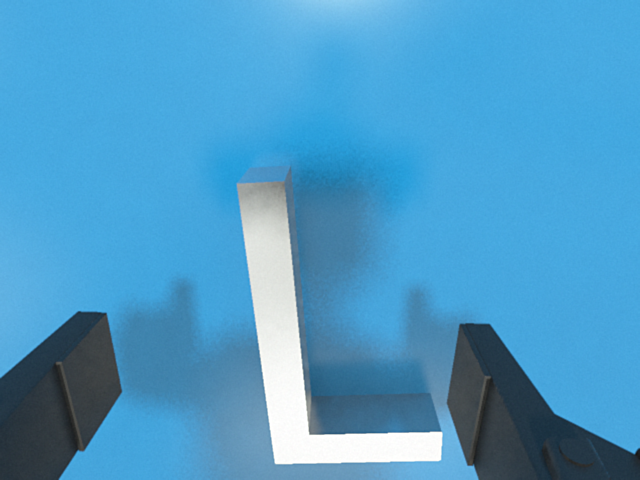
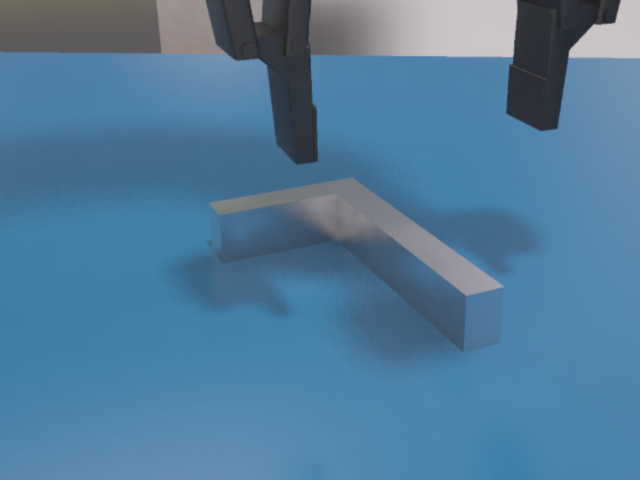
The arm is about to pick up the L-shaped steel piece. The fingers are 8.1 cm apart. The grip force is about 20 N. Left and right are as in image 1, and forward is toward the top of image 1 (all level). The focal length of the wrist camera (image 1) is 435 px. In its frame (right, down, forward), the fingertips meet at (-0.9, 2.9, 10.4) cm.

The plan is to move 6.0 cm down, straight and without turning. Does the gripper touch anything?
No.

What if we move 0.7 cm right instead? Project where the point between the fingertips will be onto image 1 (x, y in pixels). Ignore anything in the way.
(312, 358)

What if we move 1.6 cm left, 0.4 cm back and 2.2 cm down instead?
(237, 322)

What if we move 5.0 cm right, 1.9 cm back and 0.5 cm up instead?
(489, 438)

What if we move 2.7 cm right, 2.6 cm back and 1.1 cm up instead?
(393, 479)

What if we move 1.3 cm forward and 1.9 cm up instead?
(269, 365)

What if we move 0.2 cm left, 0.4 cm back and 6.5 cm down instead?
(295, 259)

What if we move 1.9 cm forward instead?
(279, 287)

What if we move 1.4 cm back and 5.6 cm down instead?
(300, 294)
